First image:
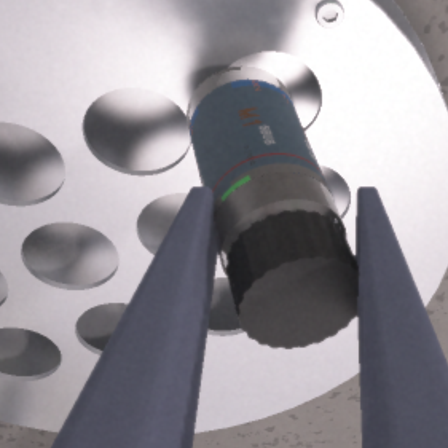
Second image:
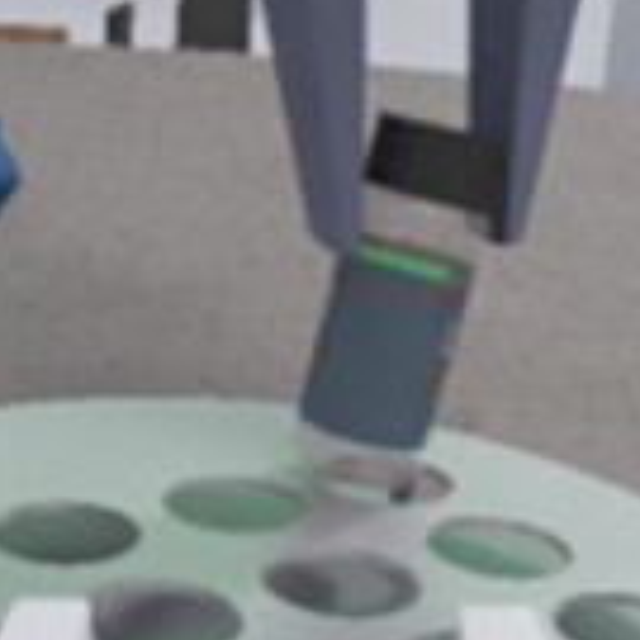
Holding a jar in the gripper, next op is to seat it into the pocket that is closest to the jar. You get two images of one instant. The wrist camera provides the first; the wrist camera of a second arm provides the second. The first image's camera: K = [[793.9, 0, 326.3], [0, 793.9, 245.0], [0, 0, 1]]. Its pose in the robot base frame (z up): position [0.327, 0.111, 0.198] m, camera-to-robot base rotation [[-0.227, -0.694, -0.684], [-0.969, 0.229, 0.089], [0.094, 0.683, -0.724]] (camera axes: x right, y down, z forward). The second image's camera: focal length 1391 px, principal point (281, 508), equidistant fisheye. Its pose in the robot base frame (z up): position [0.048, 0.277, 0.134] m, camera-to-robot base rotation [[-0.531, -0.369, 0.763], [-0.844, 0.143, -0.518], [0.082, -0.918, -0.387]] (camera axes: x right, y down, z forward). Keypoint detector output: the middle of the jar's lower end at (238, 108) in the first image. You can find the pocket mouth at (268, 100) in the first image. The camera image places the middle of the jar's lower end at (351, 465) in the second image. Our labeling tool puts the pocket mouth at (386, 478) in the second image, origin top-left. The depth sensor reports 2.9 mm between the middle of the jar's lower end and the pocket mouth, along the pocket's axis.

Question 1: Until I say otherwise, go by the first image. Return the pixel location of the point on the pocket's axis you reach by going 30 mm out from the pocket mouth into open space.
(275, 183)
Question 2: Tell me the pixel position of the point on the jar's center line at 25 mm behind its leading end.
(260, 176)
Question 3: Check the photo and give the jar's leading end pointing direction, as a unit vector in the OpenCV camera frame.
[-0.26, -0.66, 0.70]
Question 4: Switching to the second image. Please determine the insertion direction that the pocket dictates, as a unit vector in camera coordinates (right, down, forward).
[-0.08, 0.92, 0.39]
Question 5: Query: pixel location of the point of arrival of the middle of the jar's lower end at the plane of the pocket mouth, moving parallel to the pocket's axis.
(350, 480)
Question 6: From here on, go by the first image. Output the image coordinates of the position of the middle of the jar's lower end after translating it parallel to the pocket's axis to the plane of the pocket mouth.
(237, 101)
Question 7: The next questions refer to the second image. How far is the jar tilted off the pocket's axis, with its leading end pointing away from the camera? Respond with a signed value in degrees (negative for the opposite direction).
-4
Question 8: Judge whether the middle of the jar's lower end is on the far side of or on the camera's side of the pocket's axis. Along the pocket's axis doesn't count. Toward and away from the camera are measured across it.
Camera's side
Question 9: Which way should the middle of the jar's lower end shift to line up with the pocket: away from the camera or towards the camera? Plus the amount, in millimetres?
2.8 mm away
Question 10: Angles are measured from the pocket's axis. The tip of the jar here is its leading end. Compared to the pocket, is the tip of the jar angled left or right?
Left.
